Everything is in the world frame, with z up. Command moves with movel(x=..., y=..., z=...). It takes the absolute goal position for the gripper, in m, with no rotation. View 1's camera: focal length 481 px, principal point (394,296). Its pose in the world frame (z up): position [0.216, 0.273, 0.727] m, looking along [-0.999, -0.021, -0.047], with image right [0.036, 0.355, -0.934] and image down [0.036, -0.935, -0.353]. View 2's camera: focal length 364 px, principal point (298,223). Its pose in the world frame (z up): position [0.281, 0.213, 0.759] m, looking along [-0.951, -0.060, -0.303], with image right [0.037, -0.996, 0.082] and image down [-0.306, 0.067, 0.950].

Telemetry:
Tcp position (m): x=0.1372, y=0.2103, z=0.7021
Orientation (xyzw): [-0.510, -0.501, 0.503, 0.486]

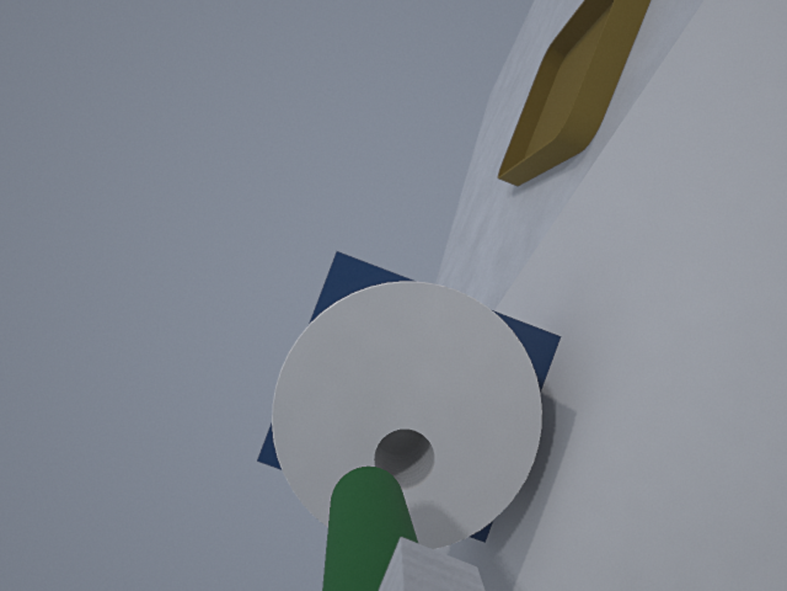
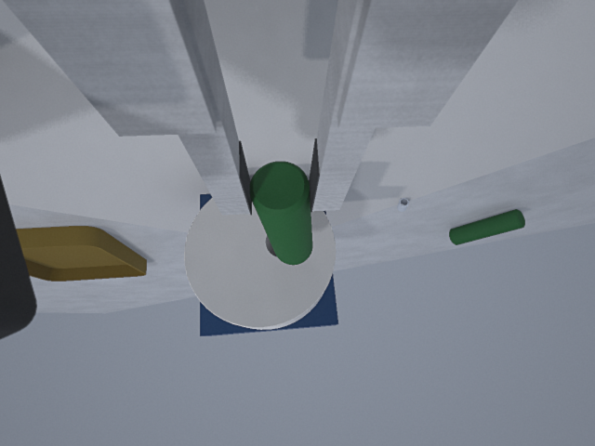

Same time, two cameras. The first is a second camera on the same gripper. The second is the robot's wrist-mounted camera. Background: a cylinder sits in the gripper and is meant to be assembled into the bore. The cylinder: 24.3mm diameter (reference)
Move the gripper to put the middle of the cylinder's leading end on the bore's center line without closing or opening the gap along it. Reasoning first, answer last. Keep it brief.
Now at x=0.1372, y=0.2103, z=0.7021
Move by x=-0.0003, y=0.0076, z=-0.0130
x: 0.1372 - 0.0003 = 0.1369
y: 0.2103 + 0.0076 = 0.2179
z: 0.7021 - 0.0130 = 0.6891
So: movel(x=0.1369, y=0.2179, z=0.6891)

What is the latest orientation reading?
[-0.510, -0.501, 0.503, 0.486]
